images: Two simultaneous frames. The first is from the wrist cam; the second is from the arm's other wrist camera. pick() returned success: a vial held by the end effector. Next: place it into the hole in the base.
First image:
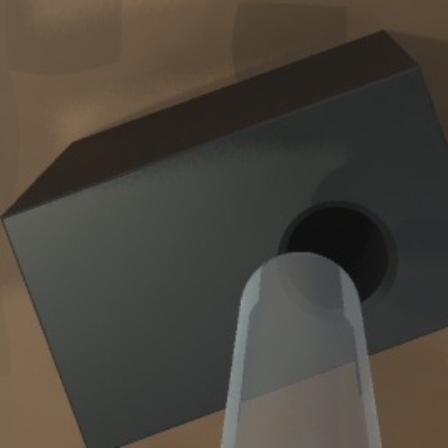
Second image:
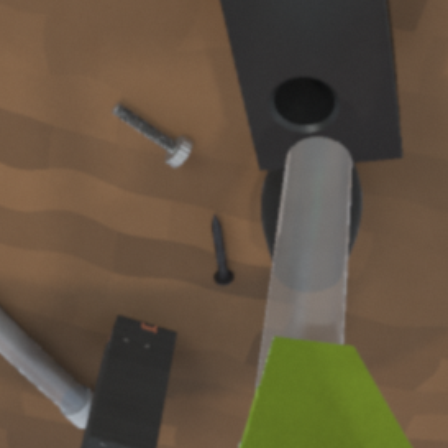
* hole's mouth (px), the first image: (337, 260)
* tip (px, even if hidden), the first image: (300, 307)
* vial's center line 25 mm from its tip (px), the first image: (301, 430)
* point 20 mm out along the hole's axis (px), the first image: (347, 320)
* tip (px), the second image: (319, 159)
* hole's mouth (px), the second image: (304, 105)
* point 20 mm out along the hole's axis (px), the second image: (300, 164)
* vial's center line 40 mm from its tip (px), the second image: (305, 312)
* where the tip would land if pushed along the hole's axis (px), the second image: (322, 88)
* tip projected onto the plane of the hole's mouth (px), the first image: (296, 239)
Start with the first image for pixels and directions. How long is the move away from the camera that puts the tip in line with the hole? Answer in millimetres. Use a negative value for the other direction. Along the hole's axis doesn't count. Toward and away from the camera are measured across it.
4
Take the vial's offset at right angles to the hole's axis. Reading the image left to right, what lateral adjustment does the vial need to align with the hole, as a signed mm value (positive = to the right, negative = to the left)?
+5 mm
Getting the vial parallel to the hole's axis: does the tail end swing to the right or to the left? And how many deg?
right, 1°
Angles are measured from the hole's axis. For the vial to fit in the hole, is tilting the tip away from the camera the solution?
Yes
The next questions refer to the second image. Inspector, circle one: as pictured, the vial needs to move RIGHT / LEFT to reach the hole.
Left
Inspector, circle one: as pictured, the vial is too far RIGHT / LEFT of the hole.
Right
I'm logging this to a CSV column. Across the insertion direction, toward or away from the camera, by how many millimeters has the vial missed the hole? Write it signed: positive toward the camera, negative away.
5
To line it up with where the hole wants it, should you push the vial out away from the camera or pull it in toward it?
Push out
